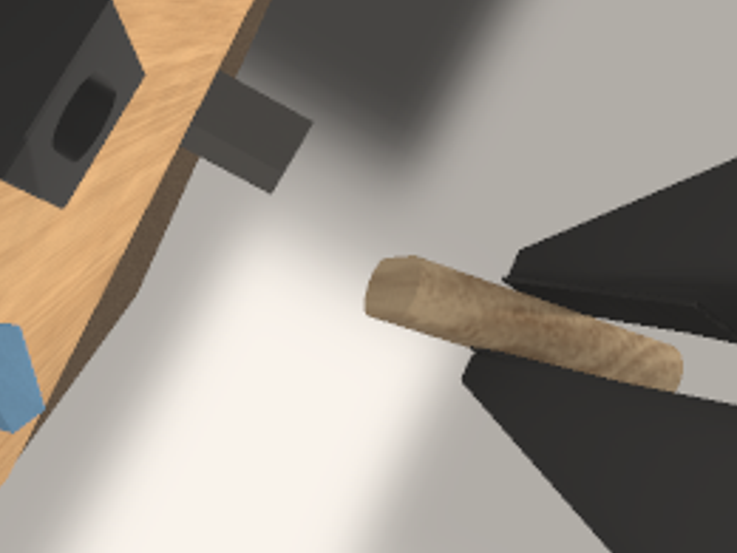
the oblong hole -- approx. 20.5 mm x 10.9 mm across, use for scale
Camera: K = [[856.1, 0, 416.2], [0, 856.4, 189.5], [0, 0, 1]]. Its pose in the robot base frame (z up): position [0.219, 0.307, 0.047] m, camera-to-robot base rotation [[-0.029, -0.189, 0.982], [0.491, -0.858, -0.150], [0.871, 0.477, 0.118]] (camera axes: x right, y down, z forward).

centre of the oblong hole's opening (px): [86, 118]
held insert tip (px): [391, 286]
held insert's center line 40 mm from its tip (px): [627, 365]
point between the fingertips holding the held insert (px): [507, 325]
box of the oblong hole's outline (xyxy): [52, 69, 115, 162]
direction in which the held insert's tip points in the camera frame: [-0.87, -0.33, -0.35]
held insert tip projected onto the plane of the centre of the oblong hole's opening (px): [89, 127]
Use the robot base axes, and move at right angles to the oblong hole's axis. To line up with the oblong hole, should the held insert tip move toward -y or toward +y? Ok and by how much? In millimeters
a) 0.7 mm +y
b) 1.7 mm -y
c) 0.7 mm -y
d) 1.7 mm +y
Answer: d
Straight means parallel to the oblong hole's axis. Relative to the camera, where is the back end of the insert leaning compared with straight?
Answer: Away from the camera
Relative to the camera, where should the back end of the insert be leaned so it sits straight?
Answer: Toward the camera
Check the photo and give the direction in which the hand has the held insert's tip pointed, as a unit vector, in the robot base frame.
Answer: [-0.26, -0.09, -0.96]
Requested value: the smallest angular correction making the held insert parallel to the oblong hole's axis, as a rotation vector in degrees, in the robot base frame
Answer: [5, -15, 0]
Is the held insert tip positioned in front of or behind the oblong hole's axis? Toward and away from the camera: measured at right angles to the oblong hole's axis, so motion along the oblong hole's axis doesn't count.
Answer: behind
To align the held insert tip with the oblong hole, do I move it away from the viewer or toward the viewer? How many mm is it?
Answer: toward, 3.7 mm
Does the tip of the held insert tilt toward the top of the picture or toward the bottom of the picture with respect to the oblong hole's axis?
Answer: down
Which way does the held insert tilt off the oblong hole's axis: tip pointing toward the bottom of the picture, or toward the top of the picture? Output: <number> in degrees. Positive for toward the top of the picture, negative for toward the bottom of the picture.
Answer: -9
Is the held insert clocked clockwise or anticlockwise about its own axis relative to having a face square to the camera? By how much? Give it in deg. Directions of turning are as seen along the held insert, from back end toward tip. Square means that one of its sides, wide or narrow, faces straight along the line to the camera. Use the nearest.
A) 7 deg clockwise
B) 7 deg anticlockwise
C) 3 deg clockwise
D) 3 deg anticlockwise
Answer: A
